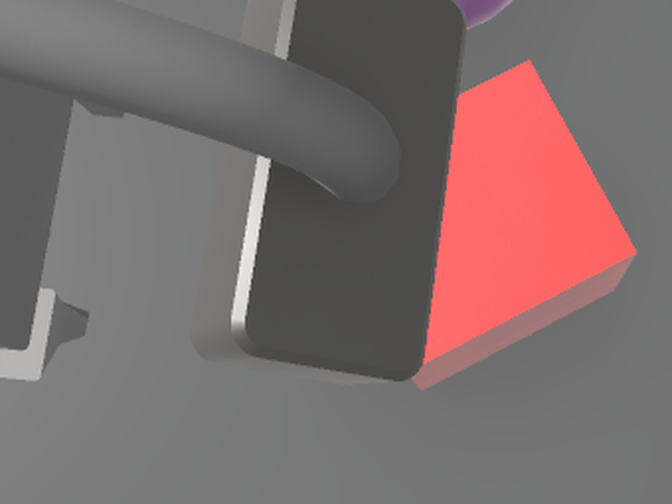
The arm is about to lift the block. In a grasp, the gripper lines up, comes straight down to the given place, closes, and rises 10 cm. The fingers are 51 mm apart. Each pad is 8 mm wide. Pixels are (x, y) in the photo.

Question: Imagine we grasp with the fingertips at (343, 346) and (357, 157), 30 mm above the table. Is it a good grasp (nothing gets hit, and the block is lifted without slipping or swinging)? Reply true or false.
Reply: false
